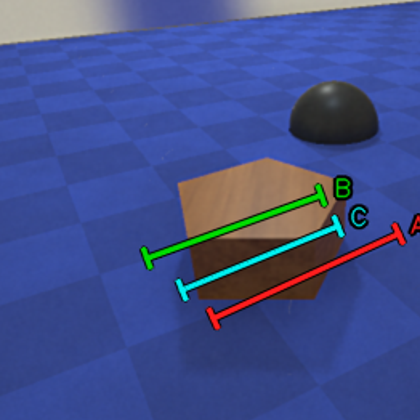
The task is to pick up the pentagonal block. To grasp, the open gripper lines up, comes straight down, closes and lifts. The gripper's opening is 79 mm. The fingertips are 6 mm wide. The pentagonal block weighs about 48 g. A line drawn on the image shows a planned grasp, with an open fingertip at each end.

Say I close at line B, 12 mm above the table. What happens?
It's held firmly, and lifts cleanly.
